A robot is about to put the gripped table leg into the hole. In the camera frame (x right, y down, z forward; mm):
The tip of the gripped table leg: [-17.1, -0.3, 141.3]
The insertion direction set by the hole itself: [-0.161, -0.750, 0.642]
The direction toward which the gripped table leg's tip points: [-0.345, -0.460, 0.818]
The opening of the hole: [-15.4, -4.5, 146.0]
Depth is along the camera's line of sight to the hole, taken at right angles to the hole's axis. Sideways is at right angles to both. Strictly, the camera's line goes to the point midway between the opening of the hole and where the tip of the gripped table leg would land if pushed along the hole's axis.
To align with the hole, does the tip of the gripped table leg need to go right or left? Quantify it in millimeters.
Right, 3 mm
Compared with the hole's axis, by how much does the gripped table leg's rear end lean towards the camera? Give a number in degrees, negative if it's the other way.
19
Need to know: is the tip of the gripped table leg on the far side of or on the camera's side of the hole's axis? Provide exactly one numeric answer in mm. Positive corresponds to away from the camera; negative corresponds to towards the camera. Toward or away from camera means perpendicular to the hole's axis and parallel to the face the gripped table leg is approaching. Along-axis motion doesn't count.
-1
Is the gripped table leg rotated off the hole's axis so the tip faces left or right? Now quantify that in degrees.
Left, 11 degrees
